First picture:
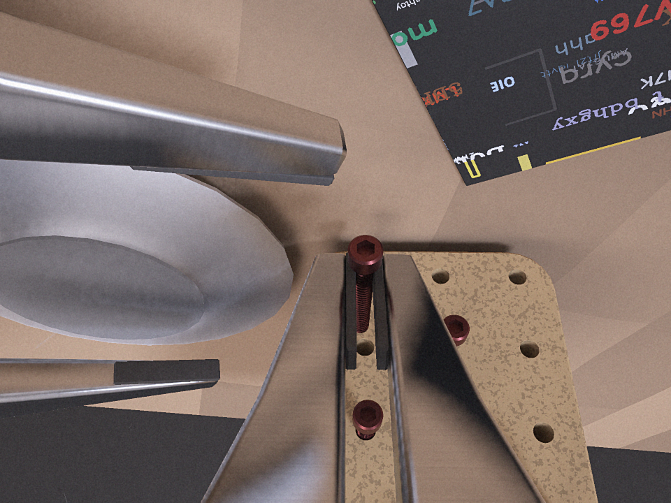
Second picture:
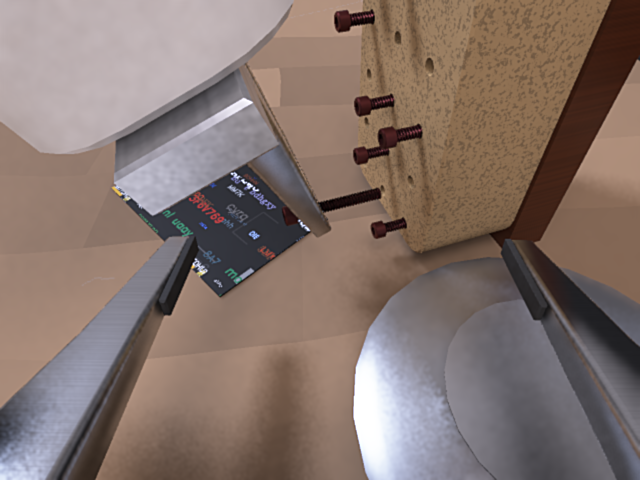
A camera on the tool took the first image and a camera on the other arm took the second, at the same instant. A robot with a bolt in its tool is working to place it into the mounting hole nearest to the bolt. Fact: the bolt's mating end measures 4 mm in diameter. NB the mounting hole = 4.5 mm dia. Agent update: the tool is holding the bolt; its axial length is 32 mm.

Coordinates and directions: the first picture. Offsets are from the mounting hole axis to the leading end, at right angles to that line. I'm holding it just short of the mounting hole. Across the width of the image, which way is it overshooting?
To the left.

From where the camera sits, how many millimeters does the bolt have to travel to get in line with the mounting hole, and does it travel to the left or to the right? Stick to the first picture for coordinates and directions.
1 mm, to the right
